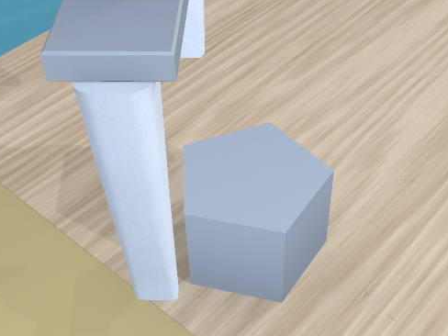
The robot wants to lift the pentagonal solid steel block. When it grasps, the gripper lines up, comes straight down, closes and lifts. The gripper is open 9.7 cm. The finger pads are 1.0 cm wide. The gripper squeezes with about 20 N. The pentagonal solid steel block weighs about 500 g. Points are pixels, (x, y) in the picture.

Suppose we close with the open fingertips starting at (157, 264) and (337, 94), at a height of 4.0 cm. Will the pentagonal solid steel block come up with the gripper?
No.
